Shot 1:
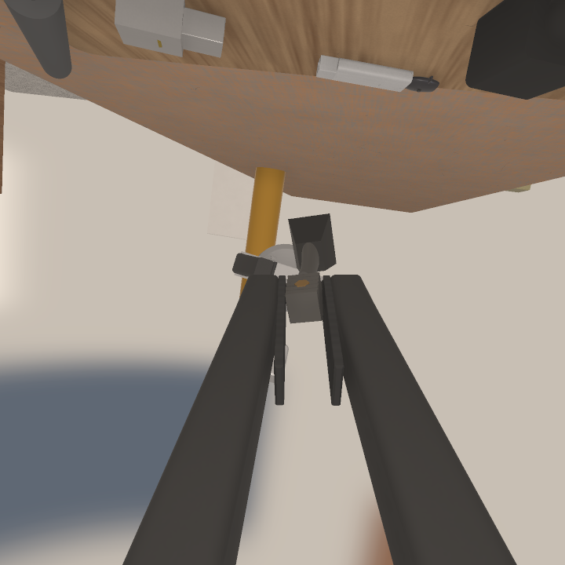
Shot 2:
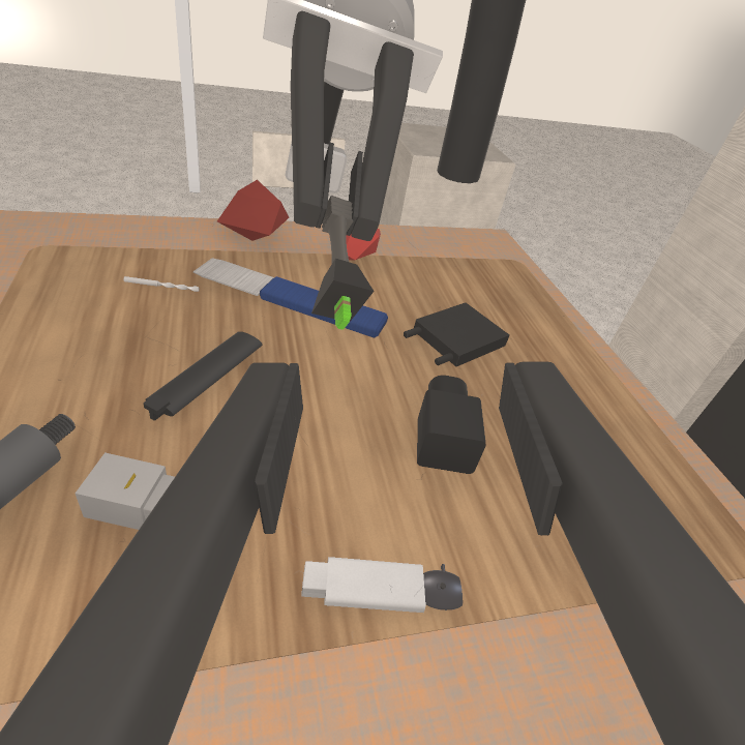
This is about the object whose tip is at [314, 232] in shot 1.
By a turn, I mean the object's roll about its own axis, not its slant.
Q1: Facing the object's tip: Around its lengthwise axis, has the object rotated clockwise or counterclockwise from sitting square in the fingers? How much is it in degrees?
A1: 10 degrees clockwise
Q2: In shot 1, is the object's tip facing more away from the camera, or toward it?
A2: Away
